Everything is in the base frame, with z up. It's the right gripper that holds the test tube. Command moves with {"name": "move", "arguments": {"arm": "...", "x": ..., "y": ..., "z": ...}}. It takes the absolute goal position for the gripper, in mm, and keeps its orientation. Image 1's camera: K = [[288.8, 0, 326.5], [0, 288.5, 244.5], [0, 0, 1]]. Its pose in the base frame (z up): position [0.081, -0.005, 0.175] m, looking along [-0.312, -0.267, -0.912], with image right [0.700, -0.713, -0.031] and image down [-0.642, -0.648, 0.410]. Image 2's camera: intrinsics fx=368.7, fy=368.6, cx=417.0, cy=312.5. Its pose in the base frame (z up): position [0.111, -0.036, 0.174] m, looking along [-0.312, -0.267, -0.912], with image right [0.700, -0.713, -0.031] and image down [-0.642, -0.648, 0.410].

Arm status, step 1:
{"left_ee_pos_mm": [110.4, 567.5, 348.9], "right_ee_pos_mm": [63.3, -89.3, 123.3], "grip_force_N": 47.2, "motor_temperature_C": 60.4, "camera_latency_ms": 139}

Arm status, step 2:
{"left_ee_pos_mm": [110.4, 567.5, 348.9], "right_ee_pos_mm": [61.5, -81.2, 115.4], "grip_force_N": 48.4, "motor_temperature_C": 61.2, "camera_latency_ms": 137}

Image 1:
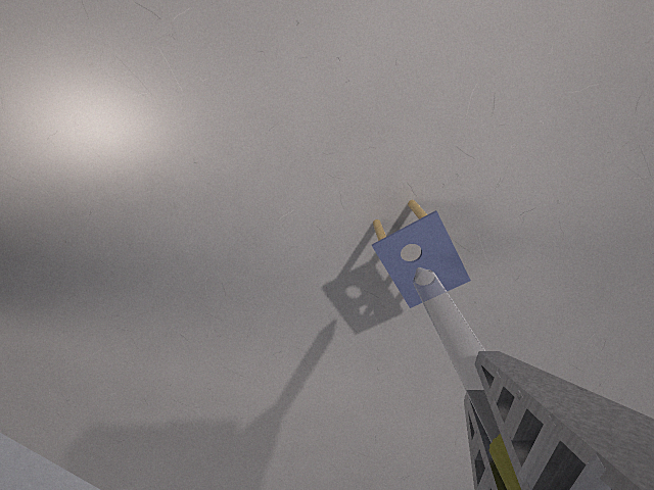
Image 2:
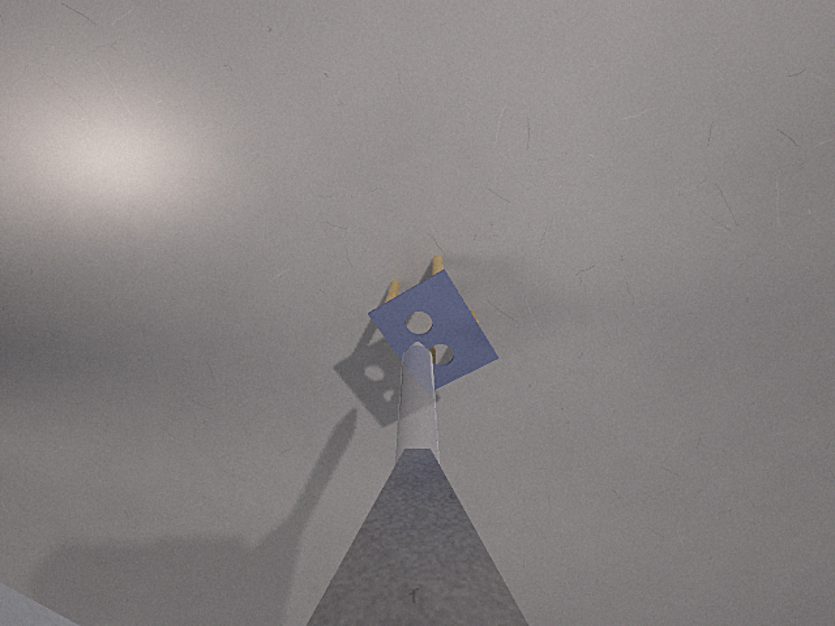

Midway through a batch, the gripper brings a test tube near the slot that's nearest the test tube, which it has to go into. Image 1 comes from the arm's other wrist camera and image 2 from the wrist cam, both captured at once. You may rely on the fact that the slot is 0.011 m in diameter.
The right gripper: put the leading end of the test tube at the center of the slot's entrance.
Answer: {"name": "move", "arguments": {"arm": "right", "x": 62.1, "y": -80.8, "z": 99.5}}
